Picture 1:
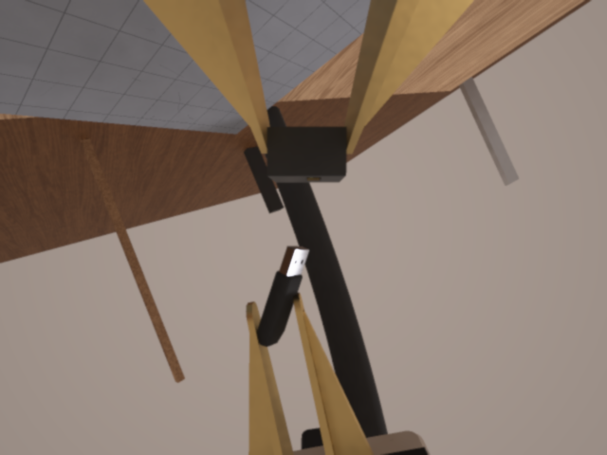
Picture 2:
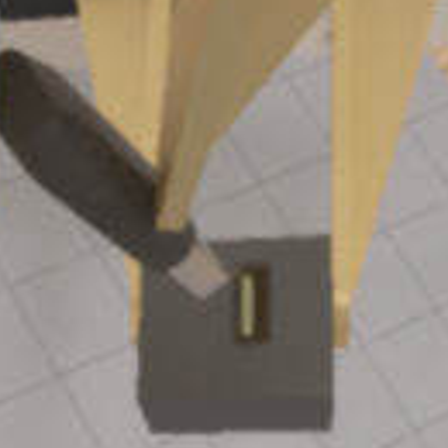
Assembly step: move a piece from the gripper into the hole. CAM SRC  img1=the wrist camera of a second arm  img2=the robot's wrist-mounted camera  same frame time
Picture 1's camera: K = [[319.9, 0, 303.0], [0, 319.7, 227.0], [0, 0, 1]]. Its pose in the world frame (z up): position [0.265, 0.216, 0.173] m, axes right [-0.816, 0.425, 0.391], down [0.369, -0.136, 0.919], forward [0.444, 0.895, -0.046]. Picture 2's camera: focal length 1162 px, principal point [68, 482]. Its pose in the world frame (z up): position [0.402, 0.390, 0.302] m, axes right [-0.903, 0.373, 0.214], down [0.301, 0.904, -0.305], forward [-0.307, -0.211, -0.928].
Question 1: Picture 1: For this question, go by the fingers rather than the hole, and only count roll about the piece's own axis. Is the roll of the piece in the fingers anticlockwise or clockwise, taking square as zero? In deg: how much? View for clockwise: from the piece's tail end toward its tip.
Anticlockwise, 31°
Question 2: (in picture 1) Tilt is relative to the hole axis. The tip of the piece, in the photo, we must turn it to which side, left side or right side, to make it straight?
left
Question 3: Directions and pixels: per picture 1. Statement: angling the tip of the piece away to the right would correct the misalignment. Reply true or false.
false
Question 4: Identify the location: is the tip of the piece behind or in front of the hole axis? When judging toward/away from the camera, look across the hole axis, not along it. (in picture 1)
Behind
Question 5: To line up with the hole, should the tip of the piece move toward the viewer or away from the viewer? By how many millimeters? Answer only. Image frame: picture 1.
Toward, 5 mm
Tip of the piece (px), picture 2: [193, 255]
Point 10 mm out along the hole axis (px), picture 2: [249, 276]
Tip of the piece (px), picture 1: [298, 247]
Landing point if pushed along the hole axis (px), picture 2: [211, 335]
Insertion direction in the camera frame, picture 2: [0.19, 0.24, 0.95]
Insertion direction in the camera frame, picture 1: [0.00, -1.00, -0.06]
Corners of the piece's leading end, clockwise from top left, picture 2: [159, 233], [186, 212], [229, 279], [201, 300]
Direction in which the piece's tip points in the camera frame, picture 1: [0.31, -0.94, -0.10]
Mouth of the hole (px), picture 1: [313, 179]
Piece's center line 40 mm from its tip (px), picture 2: [35, 117]
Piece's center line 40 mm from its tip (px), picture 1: [270, 332]
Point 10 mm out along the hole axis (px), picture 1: [313, 203]
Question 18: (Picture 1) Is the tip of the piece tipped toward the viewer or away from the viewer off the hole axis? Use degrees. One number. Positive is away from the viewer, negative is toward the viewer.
-3
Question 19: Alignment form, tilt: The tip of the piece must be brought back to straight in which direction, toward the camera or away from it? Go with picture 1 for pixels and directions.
The tip must be brought back 3° away from the camera.
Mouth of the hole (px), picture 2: [252, 303]
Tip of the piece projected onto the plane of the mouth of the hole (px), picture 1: [298, 180]
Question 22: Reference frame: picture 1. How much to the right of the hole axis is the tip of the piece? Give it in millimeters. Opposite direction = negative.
-6
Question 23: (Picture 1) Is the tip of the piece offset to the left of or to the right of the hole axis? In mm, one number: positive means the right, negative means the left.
-6
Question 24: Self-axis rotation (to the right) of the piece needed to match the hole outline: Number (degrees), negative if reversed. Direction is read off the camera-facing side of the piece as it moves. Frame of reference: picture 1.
30
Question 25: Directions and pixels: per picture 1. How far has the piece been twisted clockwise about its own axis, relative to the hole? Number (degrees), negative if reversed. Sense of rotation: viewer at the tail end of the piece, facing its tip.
-30
